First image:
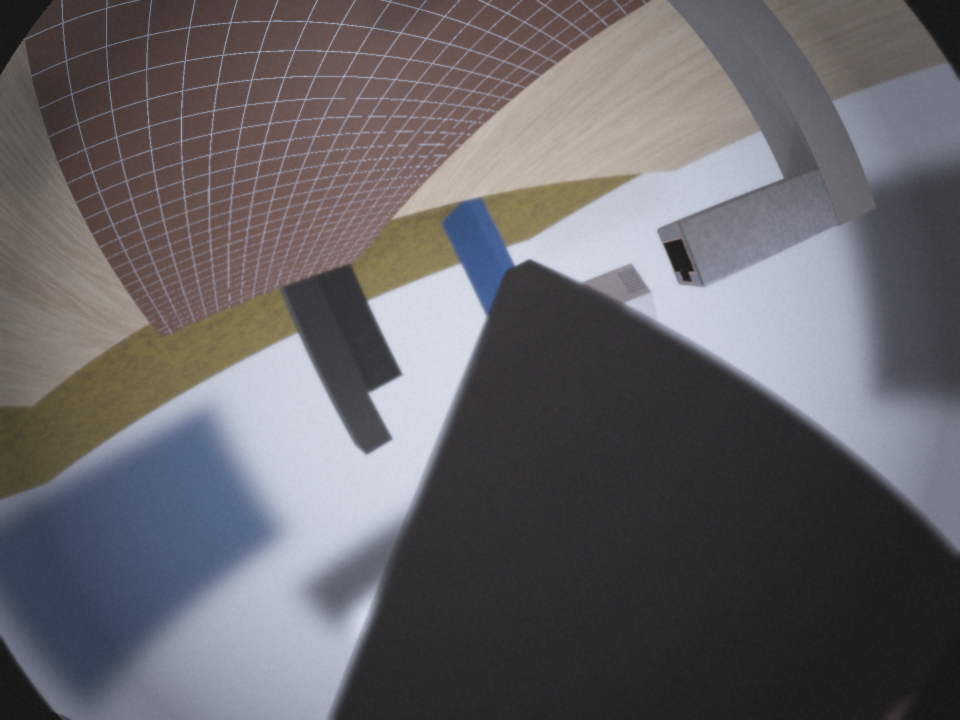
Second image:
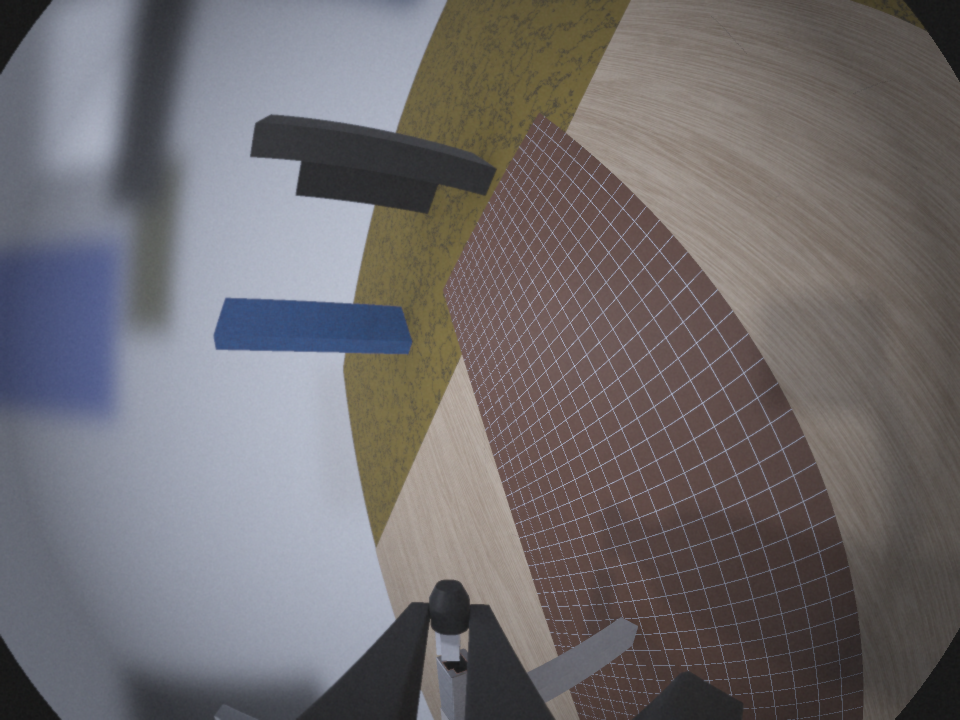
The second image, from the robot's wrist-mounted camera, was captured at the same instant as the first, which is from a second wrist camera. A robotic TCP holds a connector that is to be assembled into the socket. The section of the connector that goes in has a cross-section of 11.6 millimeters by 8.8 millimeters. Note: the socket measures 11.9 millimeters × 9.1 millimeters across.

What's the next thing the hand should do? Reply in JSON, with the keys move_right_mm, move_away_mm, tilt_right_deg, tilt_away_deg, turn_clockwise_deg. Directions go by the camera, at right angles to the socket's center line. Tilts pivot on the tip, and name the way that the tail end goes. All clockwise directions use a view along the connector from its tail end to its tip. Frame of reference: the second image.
{"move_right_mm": 2.3, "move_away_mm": 2.8, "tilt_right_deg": 0, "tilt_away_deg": -4, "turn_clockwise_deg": -30}
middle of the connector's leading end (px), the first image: (644, 289)
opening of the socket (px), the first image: (678, 256)
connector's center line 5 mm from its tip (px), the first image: (622, 298)
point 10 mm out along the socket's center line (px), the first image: (637, 274)
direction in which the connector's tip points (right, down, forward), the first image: [0.88, -0.34, -0.34]
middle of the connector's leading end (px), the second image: (451, 652)
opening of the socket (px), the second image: (457, 662)
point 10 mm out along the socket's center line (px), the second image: (457, 647)
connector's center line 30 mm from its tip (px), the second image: (449, 595)
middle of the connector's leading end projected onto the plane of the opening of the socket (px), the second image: (452, 667)
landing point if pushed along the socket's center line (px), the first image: (686, 271)

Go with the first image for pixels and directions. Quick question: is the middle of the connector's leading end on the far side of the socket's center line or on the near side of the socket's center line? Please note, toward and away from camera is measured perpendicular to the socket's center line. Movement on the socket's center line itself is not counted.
near side
